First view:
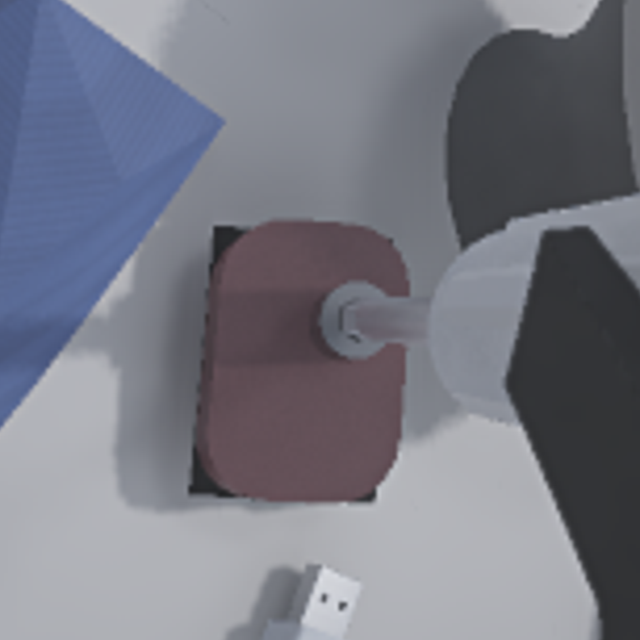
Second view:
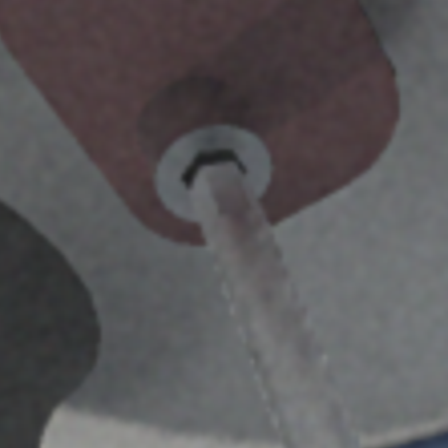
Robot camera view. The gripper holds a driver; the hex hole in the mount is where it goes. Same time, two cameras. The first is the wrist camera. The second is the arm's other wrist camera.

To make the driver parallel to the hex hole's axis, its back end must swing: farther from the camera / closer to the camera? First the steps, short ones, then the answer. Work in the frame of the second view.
Tip at [219, 186]
30 mm back along its center line: [284, 351]
If it were straight, that would be at [296, 374]
The difference has a component of 24.4 px closer to the camera
At about 6.92 px/mm, that's 24.4 / 6.92 = 3.5 mm
Its back end leans asin(3.5 / 30) = 7° that way, so its tip points farther from the camera
Answer: farther
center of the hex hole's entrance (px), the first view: [357, 319]
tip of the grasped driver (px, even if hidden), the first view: [360, 317]
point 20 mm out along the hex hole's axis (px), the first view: [392, 307]
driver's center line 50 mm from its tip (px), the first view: [456, 323]
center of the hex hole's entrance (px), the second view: [214, 175]
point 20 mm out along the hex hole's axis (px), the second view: [264, 296]
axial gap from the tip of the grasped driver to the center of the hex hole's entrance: 1.7 mm
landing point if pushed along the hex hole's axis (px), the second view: [215, 176]
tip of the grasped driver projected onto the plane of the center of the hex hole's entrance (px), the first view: [357, 318]
